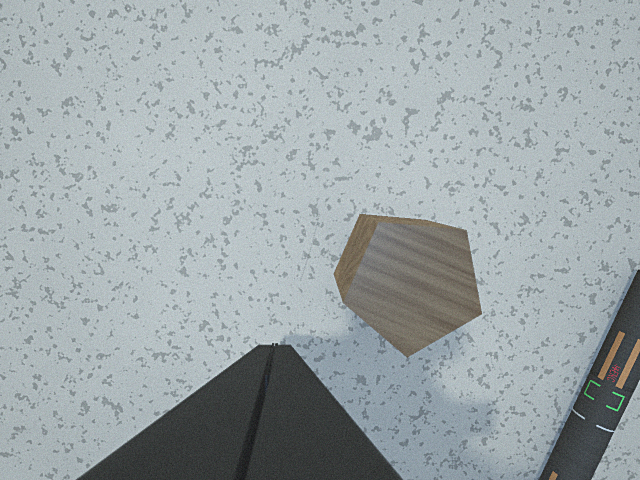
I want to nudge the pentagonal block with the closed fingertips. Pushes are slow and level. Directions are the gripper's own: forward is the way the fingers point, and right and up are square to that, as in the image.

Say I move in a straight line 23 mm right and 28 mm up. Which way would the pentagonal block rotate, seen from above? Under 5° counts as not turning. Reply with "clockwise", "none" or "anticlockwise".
clockwise

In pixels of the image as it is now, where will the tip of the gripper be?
(345, 277)

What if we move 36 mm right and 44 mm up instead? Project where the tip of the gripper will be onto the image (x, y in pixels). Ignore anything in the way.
(385, 230)

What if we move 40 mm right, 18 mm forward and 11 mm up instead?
(385, 312)

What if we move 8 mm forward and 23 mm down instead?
(276, 413)

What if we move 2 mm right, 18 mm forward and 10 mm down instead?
(283, 366)
